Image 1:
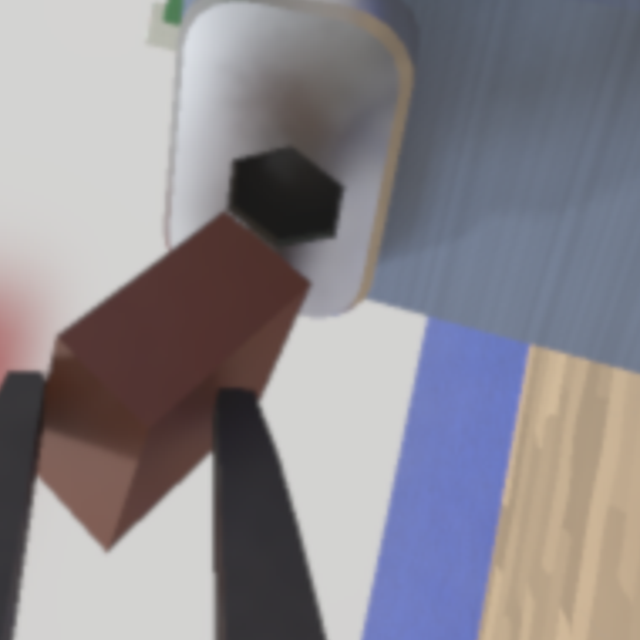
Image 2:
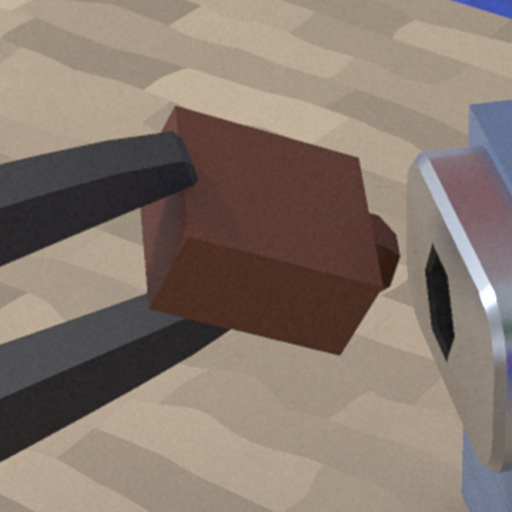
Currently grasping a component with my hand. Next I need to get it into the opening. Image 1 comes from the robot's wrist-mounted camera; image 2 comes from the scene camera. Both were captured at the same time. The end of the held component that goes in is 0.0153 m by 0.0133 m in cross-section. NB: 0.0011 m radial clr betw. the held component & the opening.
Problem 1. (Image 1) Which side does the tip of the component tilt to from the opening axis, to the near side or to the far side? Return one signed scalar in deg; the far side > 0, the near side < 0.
-5

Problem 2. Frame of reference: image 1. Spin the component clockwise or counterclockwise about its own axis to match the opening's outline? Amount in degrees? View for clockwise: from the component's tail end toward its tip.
11° counterclockwise

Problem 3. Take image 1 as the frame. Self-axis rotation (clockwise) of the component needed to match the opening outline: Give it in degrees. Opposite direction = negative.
-11

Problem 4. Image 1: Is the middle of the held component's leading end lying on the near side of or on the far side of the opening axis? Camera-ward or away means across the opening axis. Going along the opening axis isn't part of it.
far side

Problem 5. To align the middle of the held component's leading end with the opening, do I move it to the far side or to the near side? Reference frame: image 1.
near side
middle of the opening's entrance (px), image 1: (284, 198)
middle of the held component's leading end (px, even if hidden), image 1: (268, 289)
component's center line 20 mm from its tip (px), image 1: (182, 363)
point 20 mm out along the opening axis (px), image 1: (253, 286)
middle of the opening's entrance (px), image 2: (439, 302)
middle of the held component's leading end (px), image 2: (386, 264)
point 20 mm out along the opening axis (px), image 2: (318, 319)
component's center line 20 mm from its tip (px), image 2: (276, 235)
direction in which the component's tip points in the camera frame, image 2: [0.88, 0.24, 0.42]
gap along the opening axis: 6 mm
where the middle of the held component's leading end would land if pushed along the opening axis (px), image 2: (419, 260)
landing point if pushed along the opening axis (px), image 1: (276, 265)

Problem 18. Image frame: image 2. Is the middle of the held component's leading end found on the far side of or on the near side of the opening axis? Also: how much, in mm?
11 mm to the far side

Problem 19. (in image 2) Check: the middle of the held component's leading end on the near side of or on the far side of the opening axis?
far side
